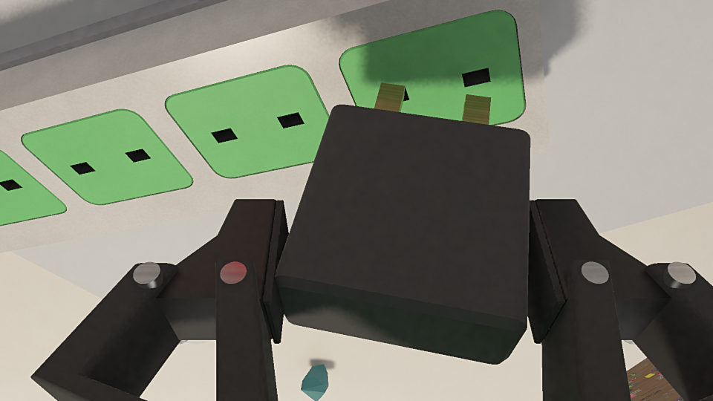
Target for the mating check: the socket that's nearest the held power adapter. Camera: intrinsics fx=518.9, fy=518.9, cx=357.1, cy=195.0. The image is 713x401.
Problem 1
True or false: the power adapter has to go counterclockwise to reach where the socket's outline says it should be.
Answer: True.

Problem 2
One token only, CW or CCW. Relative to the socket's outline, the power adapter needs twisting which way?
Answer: CCW

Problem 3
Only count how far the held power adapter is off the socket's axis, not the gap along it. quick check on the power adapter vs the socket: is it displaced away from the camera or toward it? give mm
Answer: toward the camera, 1.5 mm

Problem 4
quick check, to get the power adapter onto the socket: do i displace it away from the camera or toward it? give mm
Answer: away from the camera, 1.5 mm

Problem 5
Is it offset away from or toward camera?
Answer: Toward

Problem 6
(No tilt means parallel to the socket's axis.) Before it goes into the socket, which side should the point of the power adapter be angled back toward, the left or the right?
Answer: It should be angled back toward the left.

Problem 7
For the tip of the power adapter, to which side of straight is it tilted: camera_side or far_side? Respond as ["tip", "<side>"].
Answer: ["tip", "camera_side"]
